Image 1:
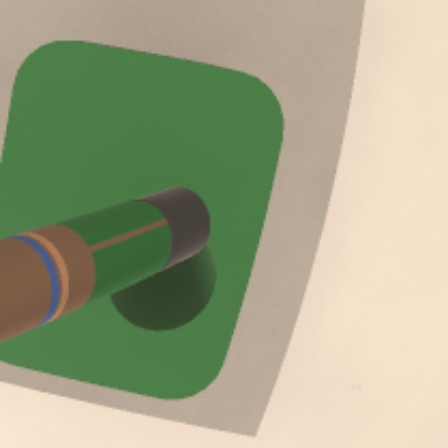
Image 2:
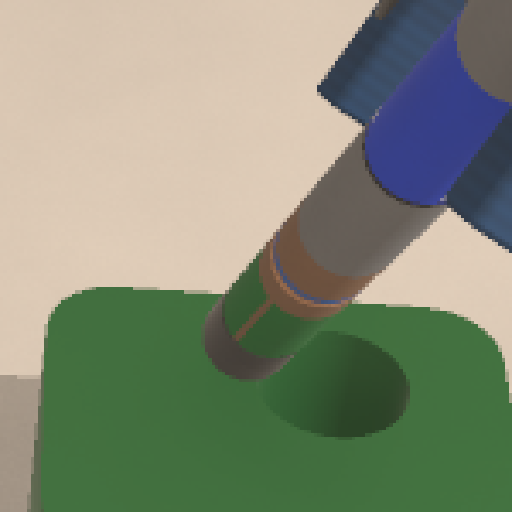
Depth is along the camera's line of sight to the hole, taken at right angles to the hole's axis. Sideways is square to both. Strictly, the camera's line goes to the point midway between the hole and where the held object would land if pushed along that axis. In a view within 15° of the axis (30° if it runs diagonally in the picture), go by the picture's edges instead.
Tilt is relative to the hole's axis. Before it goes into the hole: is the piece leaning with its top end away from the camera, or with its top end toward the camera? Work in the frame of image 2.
toward
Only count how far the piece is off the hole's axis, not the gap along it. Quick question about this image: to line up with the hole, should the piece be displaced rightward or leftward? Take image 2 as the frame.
It should be displaced rightward.
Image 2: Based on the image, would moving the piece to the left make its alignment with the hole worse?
Yes
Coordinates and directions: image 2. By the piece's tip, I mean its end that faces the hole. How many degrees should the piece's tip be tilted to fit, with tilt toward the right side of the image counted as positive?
10°
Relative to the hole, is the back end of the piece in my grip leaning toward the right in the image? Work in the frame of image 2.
Yes
